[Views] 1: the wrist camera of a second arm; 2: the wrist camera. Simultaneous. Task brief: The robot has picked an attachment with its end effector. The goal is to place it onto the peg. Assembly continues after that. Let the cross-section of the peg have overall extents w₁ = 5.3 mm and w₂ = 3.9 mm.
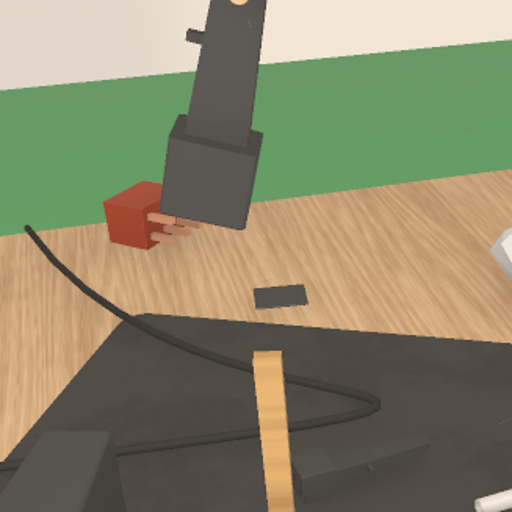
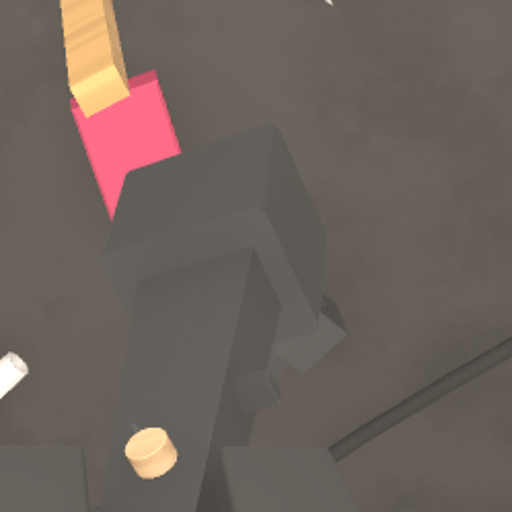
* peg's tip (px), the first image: (267, 356)
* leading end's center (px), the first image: (206, 208)
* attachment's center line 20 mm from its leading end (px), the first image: (224, 94)
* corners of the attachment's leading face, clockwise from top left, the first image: (169, 185), (250, 203), (244, 232), (157, 213)
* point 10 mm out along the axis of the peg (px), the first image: (262, 310)
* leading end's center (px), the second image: (226, 206)
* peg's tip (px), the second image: (99, 91)
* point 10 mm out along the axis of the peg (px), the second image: (105, 128)
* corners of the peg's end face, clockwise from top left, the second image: (69, 88), (113, 64), (130, 95), (86, 118)
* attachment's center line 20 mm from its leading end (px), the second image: (198, 343)
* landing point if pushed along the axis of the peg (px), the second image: (191, 89)
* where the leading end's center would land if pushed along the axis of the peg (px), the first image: (223, 345)
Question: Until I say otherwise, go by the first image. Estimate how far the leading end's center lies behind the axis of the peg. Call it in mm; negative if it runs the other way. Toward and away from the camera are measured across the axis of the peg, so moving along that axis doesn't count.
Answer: 5.6
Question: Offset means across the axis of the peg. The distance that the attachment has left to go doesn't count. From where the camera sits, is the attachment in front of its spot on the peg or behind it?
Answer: behind
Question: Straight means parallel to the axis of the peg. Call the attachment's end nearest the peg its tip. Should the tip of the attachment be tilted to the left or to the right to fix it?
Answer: The tip should be tilted to the right.
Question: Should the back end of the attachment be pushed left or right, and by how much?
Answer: Left, 15°
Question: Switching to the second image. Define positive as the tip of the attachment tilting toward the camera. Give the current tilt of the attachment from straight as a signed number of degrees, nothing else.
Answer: 4
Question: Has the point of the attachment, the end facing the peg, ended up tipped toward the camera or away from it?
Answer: Toward the camera
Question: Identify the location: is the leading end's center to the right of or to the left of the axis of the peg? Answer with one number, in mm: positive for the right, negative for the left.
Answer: 9.5
